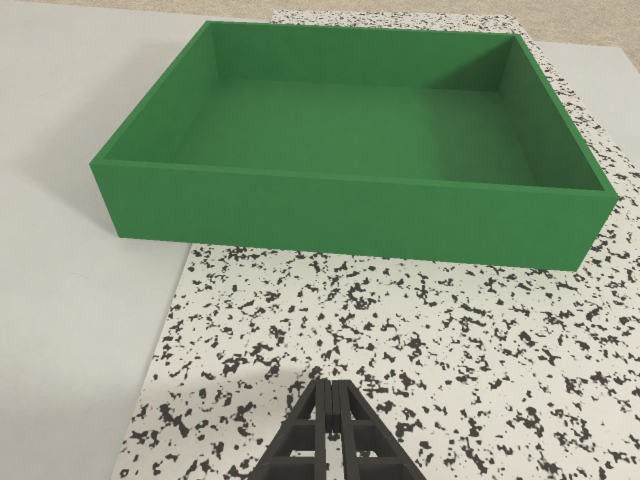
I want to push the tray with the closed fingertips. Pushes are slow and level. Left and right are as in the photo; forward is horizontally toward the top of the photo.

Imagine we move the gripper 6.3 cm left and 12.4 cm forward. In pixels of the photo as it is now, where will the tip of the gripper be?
[208, 173]

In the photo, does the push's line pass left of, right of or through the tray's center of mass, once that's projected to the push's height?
Left of it

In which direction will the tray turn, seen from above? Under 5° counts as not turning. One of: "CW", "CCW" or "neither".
CW
